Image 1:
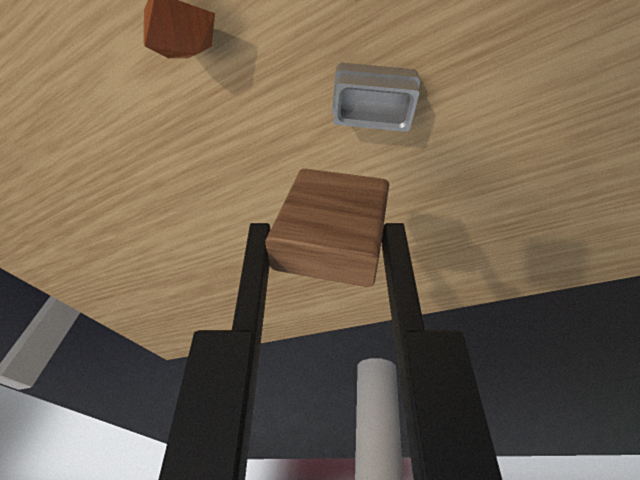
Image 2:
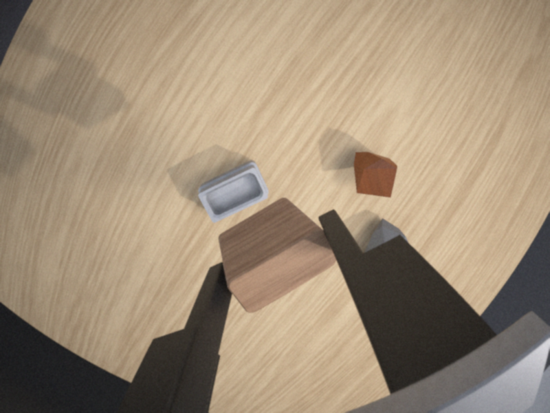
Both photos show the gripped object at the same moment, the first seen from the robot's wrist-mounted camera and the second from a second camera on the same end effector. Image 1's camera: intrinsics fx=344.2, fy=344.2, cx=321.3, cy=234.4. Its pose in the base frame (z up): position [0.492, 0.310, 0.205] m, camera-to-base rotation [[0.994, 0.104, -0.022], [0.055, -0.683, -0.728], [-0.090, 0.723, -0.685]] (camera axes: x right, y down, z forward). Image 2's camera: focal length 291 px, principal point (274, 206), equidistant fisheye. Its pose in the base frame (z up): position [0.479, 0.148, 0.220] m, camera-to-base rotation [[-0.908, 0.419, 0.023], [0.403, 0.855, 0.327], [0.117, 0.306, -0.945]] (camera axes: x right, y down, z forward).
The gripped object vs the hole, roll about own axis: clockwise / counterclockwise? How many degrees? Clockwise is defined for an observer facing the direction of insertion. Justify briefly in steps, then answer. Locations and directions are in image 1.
Across its leading end, its midline runs from (300, 183) to (386, 195)
Matched to the hole, that would run from (300, 181) to (385, 197)
So it's rolled about 3° counterclockwise
Answer: 3° counterclockwise
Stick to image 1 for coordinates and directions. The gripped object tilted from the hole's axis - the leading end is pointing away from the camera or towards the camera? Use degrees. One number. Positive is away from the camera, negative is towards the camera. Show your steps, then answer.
If it were straight, the gripped object would be seen about 39° from end-on
It's seen about 37° from end-on
Its back end leans 39 - 37 = 2° towards the camera, so its leading end points away from the camera
Answer: 2
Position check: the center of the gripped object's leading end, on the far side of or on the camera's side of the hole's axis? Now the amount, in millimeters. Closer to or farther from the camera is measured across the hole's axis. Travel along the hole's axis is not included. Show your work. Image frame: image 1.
Image 1: leading end at (342, 189), hole at (374, 108)
Image 2: leading end at (259, 229), hole at (233, 195)
Let g be the gap along the axis, d the offset away from image 1's camera, and s the offset to the right in image 1
s ≈ -16.5 mm
In image 1 it looks 35.0 mm out along the axis: 0.44 g + 0.89 d + 0.07 s = 35.0
In image 2 it looks 16.9 mm out along the axis: 0.27 g - 0.77 d + 0.58 s = 16.9
Solving: g = 88.8 mm, d = -3.3 mm
Answer: 3.3 mm to the camera's side
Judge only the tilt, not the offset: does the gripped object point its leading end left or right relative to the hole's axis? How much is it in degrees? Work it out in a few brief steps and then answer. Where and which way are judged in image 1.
Leading end at (342, 189)
30 mm back along its center line: (329, 231)
If it were straight, that would be at (339, 234)
The difference has a component of 9.2 px left
At about 2.4 px/mm, that's 9.2 / 2.4 = 3.8 mm
Its back end leans asin(3.8 / 30) = 7° that way, so its leading end points right
Answer: 7° right
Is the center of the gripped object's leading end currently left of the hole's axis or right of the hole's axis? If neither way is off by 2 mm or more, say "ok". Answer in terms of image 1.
Left
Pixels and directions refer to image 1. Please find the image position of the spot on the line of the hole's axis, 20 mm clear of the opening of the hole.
(375, 123)
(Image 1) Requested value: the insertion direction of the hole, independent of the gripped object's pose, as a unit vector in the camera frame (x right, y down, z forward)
[0.09, -0.72, 0.69]
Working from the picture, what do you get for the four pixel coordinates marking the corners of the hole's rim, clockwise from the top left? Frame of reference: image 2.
(203, 196), (251, 173), (262, 195), (215, 217)
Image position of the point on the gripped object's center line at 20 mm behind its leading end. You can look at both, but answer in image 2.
(267, 244)
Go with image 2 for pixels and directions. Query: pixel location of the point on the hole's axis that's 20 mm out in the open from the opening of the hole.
(232, 203)
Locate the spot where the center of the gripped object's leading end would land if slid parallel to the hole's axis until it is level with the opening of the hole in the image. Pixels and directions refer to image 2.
(252, 188)
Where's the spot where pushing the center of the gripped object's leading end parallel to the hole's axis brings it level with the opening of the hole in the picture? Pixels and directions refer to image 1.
(349, 104)
